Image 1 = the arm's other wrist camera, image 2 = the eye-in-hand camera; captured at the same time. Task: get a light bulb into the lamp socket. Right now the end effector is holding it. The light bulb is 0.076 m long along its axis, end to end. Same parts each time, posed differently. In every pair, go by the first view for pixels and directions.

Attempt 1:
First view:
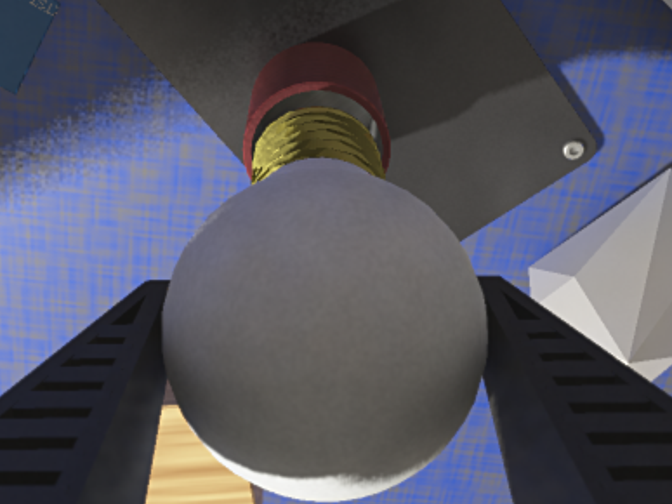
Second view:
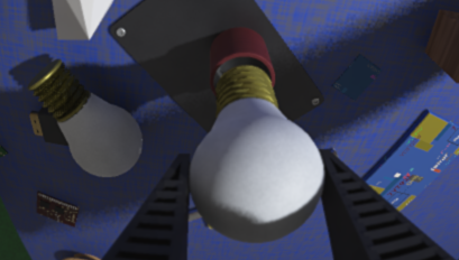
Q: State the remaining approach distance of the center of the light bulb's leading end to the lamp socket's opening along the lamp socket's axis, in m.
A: 0.0050 m

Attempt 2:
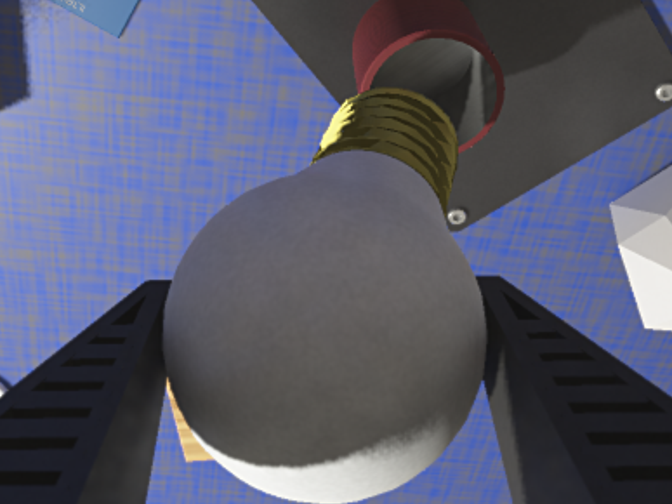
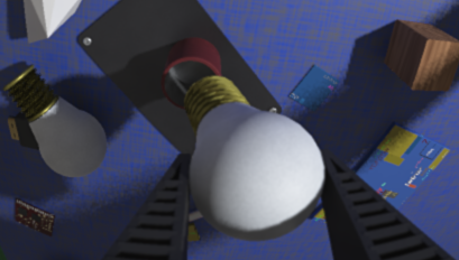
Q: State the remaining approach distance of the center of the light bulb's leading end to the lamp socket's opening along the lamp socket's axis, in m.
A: 0.0165 m

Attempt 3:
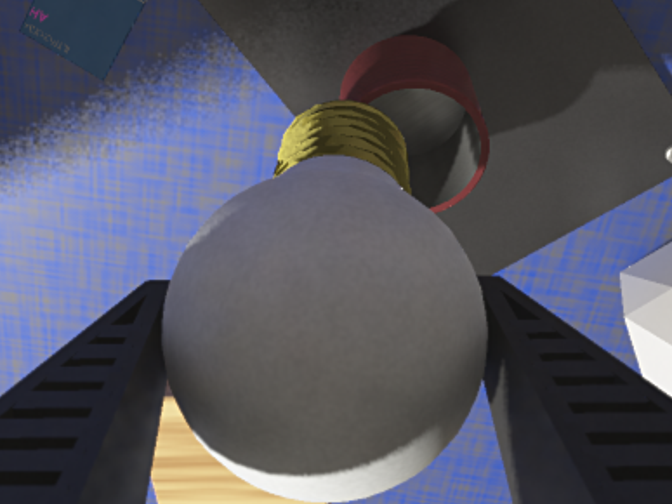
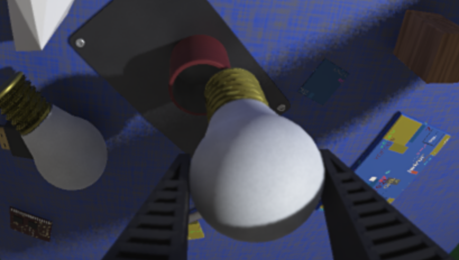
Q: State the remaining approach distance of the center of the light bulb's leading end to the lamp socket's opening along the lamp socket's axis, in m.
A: 0.0022 m

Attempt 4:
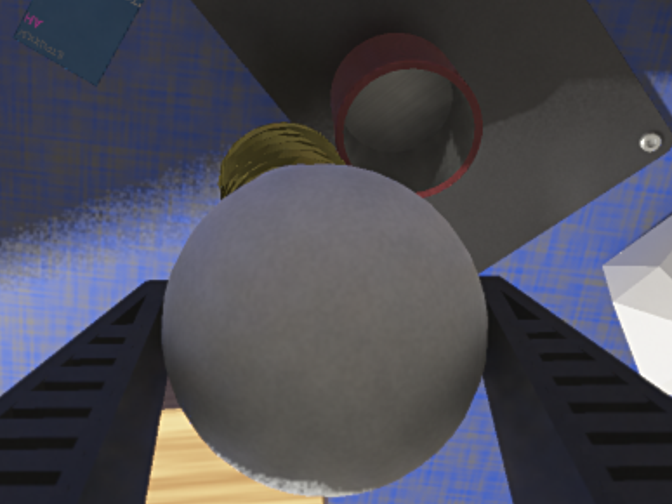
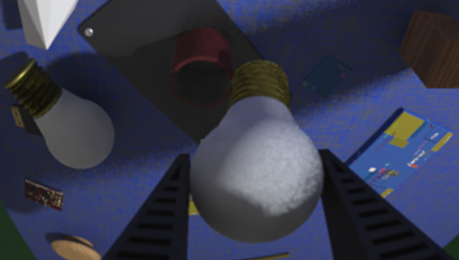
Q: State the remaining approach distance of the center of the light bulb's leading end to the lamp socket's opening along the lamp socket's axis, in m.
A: 0.0077 m
